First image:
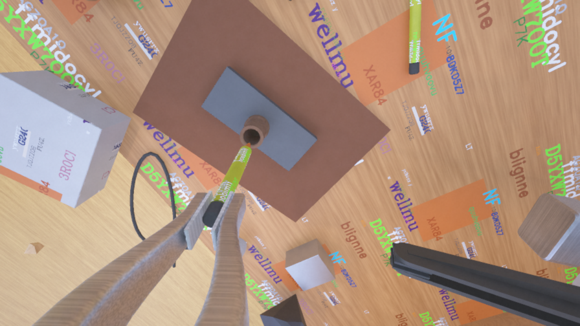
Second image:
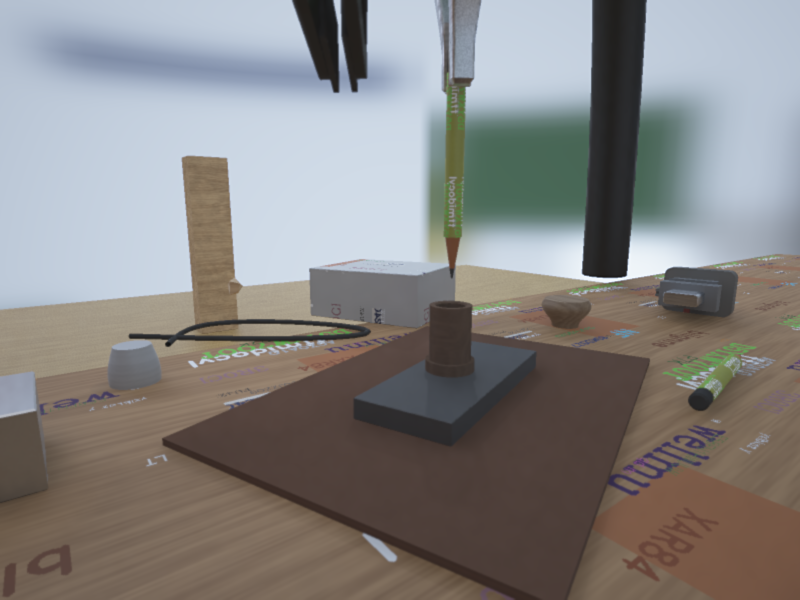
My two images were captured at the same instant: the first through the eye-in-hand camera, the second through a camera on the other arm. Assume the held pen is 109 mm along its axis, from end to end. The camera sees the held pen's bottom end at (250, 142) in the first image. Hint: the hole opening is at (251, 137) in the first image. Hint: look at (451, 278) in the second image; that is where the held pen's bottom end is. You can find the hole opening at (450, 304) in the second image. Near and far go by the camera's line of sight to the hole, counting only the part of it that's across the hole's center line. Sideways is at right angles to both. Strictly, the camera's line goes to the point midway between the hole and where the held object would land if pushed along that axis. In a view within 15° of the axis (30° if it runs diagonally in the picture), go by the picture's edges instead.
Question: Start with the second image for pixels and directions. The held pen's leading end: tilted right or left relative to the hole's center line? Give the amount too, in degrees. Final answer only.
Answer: 0°
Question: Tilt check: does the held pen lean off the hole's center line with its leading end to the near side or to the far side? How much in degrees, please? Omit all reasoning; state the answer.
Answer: 1° to the far side
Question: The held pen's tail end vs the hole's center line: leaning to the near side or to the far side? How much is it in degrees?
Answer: 1° to the near side
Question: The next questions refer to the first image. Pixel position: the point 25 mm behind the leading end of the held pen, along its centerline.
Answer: (244, 153)
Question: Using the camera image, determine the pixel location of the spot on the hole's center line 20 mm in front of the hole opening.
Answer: (247, 144)
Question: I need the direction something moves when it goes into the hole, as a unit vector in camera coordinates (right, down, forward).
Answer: [0.03, -0.41, 0.91]
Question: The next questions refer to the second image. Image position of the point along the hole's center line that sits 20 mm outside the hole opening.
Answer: (451, 266)
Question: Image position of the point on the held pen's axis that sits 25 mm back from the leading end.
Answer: (452, 229)
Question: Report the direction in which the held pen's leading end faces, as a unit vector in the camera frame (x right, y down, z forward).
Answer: [0.00, 0.98, 0.20]
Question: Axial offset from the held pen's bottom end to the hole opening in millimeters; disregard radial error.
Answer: 14.0 mm
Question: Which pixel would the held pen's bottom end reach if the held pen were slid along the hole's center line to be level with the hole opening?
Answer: (451, 305)
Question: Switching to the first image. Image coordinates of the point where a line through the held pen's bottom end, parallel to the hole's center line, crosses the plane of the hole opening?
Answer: (252, 137)
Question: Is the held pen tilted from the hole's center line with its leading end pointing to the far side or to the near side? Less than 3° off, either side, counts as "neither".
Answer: neither
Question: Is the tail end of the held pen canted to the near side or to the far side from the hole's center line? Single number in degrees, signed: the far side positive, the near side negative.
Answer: -1
